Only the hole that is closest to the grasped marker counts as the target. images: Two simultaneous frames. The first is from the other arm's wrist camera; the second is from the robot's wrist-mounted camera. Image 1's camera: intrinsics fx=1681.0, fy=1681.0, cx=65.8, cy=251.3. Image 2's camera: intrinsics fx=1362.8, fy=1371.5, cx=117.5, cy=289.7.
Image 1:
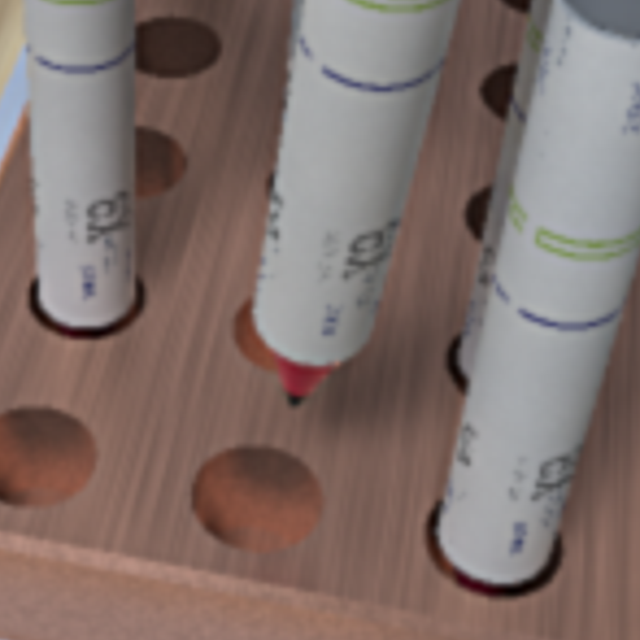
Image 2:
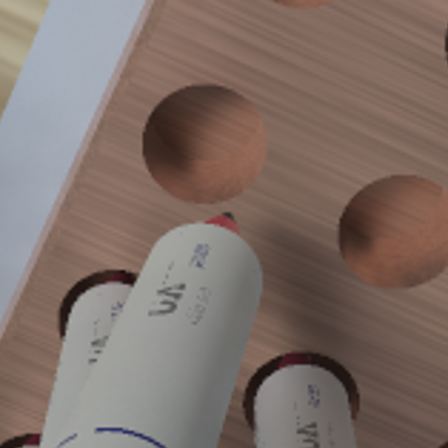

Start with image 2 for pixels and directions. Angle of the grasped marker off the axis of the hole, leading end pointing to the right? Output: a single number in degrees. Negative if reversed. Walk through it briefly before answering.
Leading end at (227, 217)
50 mm back along its center line: (168, 368)
If it were straight, that would be at (229, 369)
The difference has a component of 61.3 px to the left
At about 8.18 px/mm, that's 61.3 / 8.18 = 7.5 mm
Its tail end leans asin(7.5 / 50) = 9° that way, so its leading end points to the right
So: 9
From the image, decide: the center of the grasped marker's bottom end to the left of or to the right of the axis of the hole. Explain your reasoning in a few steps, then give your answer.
Leading end at (227, 217), hole at (204, 145)
Gap along the axis ≈ 16.9 mm
Pushed straight in, it lands at (227, 179)
Its miss has a component of 23.0 px to the right
Scale that way ≈ 6.05 px/mm
Offset = 23.0 / 6.05 = 3.8 mm
So: Right
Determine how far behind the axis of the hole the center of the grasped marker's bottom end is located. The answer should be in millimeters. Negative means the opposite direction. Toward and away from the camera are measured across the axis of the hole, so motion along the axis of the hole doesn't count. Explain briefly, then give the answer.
Image 2: leading end at (227, 217), hole at (204, 145)
Image 1: leading end at (294, 402), hole at (256, 497)
Let g be the gap along the axis, d the offset away from image 2's camera, and s the offset to the right in image 2
s ≈ 3.8 mm
In image 2 it looks 10.9 mm out along the axis: 0.32 g + 0.95 d - 0.02 s = 10.9
In image 1 it looks 14.7 mm out along the axis: 0.6 g + 0.26 d + 0.75 s = 14.7
Solving: g = 17.3 mm, d = 5.7 mm
So: 5.7
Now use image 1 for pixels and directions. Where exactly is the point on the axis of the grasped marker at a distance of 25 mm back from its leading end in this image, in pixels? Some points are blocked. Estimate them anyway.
(314, 307)
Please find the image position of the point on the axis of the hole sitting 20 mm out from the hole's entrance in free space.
(264, 414)
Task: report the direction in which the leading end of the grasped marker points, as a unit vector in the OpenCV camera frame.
[-0.01, 0.60, 0.80]
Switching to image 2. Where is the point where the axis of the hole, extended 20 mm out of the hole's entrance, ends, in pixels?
(203, 188)
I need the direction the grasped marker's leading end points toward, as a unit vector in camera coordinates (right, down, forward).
[0.22, -0.42, 0.88]
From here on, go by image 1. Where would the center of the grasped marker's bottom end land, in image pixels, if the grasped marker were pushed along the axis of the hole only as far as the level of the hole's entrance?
(286, 472)
